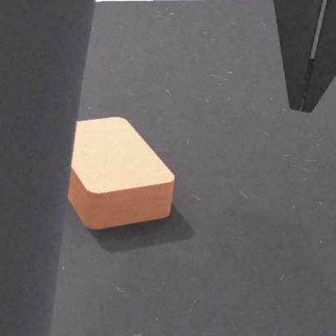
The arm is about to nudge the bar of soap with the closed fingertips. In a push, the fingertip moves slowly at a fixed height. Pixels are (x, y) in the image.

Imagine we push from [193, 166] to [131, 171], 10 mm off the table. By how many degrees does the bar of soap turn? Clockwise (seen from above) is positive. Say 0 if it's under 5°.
0
